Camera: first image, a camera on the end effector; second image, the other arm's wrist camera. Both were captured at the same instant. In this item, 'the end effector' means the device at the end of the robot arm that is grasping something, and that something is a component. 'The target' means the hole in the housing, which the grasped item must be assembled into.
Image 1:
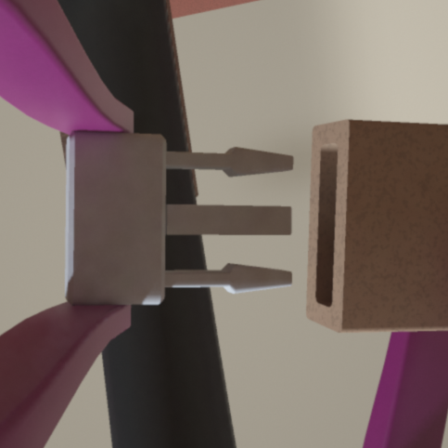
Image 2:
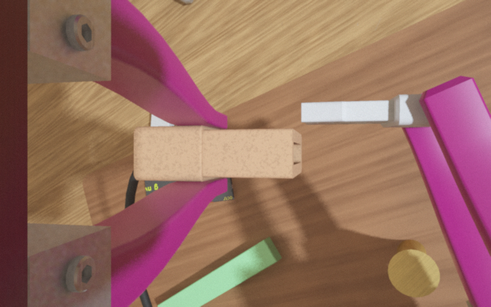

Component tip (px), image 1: [286, 220]
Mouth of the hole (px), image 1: [326, 224]
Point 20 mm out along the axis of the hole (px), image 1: [234, 223]
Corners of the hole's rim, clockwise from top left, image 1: [320, 144], [338, 142], [332, 308], [315, 302]
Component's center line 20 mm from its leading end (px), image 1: [202, 219]
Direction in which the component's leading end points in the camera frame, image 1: [0.98, 0.01, 0.21]
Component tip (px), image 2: [304, 114]
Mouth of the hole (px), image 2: [297, 153]
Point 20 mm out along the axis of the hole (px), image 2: [352, 153]
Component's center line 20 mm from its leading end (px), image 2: [360, 113]
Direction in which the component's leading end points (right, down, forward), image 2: [-0.97, 0.00, 0.23]
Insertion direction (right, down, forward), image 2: [-0.97, 0.00, 0.22]
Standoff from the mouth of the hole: 0.25 cm
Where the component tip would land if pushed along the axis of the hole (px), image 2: [297, 115]
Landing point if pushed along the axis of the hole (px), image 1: [296, 220]
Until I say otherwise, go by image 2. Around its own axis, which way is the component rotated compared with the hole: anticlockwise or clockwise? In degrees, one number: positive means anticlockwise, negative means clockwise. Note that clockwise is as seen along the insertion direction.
+3
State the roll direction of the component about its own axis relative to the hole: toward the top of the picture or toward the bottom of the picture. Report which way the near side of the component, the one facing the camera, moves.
Down
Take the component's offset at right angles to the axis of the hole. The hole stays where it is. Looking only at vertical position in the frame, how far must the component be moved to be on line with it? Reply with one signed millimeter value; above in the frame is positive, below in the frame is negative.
-14.4 mm
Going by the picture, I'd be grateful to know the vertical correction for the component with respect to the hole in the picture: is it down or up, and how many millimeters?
Down, 14.4 mm
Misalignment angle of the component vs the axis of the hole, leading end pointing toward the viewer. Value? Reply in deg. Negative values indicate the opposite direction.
0
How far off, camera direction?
0.8 mm too far from the camera.
